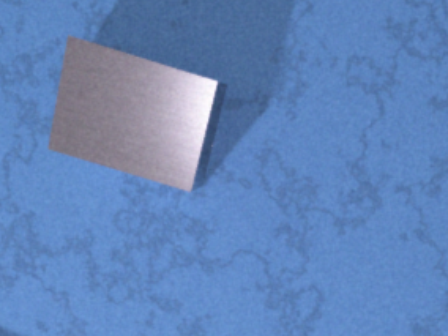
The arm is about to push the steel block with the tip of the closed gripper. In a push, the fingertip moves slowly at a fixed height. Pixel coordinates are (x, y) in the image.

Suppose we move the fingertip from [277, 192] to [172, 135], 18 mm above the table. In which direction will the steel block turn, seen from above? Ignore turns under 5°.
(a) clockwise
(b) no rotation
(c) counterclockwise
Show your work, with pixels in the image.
In the image, it goes mostly left.
The center of mass is at [140, 115].
The push's line passes through the center of mass.
Pushing left, through the center of mass, slides it with almost no turn.
Answer: b
